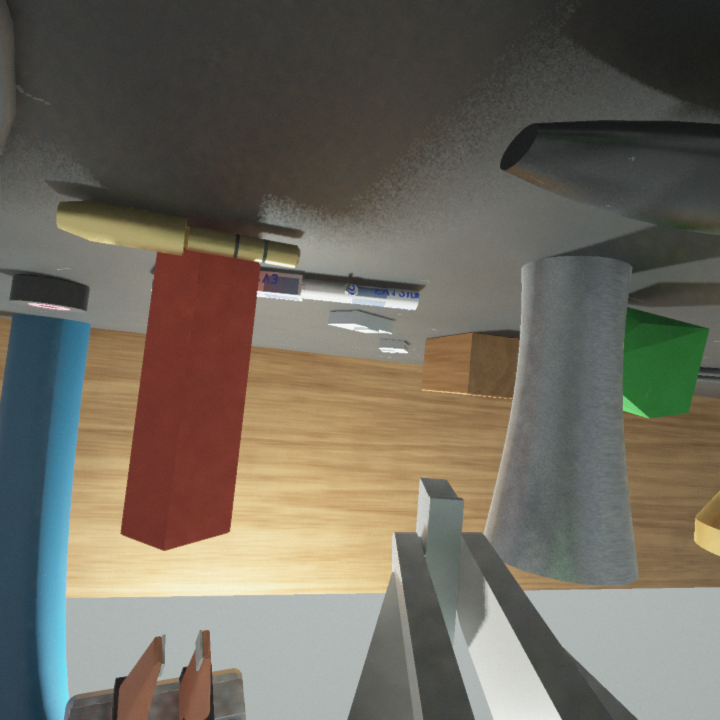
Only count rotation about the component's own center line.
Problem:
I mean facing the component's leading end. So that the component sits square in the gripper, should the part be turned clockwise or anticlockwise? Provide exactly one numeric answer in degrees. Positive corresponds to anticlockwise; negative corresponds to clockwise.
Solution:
-4
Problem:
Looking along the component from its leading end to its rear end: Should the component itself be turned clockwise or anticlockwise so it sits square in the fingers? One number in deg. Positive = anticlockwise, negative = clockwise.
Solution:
-4
